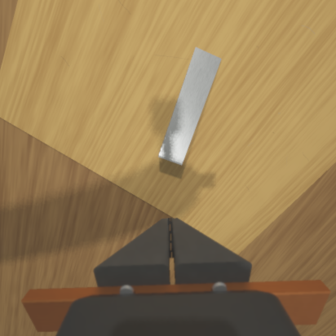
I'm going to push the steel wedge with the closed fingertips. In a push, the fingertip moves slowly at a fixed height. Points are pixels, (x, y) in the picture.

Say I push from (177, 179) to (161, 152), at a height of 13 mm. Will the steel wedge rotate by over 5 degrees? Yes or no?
Yes
